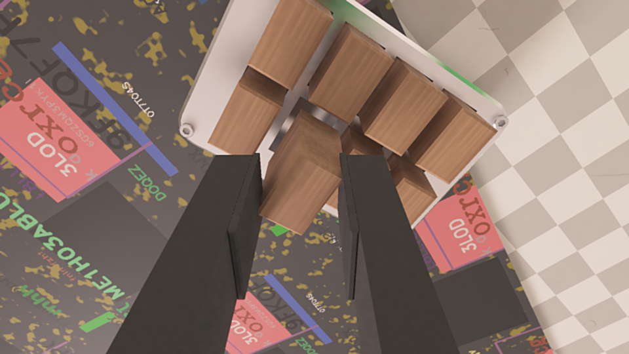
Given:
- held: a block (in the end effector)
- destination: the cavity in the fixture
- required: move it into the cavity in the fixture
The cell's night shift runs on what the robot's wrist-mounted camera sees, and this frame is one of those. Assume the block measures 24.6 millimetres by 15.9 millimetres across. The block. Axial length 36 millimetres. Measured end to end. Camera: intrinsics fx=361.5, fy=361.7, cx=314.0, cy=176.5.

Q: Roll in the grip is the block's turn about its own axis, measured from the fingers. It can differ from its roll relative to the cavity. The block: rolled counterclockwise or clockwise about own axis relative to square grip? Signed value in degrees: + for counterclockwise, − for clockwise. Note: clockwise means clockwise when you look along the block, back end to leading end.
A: -32
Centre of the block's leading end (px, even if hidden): (302, 145)
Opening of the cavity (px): (302, 134)
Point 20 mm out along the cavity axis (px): (300, 156)
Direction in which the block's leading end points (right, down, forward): [0.00, -0.49, 0.87]
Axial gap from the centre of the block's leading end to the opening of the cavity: 10 mm
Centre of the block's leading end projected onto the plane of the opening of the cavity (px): (303, 135)
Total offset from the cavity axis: 1 mm
